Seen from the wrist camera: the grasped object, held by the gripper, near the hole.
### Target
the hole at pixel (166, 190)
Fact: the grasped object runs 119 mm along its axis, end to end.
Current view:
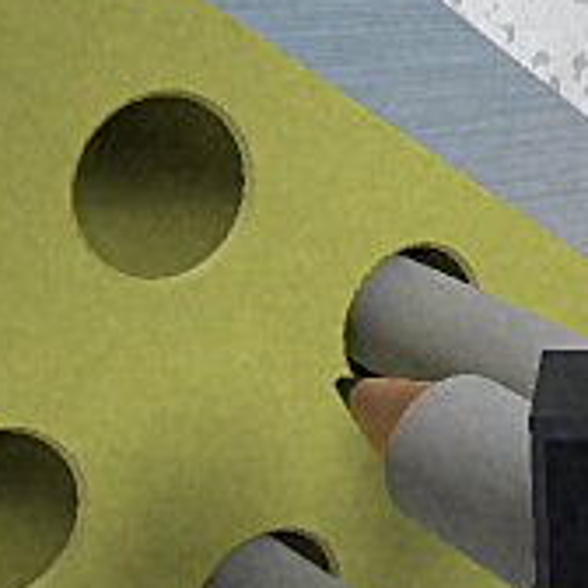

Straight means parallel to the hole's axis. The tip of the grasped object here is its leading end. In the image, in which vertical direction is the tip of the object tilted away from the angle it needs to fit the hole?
Up
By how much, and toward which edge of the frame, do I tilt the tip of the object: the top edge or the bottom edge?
2° toward the bottom edge
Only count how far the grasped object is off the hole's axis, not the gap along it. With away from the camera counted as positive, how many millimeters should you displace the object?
-10.5 mm
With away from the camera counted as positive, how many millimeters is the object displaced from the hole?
10.5 mm
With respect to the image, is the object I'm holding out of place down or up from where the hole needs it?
down
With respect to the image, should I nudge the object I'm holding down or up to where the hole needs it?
up
